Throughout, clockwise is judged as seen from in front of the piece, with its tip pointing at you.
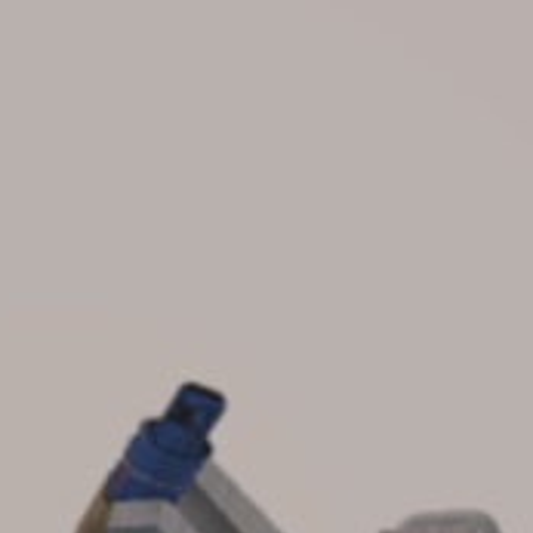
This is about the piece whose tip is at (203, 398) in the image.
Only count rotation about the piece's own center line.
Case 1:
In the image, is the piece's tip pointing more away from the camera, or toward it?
Toward
